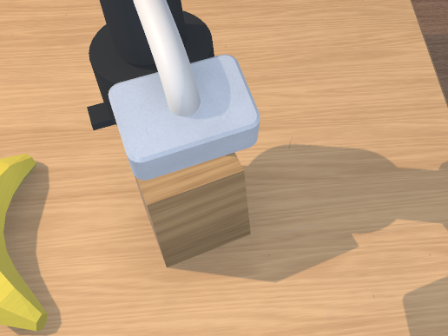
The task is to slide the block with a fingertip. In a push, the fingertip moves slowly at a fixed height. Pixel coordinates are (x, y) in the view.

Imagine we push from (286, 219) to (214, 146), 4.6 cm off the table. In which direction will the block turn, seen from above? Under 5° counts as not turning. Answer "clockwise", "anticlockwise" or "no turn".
anticlockwise
